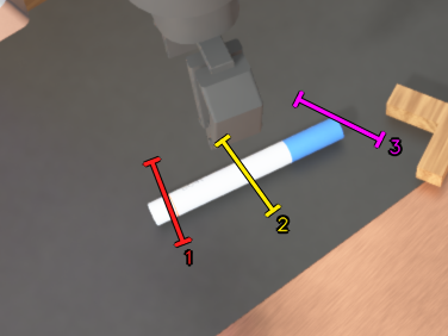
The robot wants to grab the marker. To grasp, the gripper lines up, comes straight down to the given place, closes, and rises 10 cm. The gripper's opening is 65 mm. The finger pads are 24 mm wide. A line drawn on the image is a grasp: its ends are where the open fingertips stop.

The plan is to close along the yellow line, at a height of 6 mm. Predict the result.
It's held firmly, and lifts cleanly.
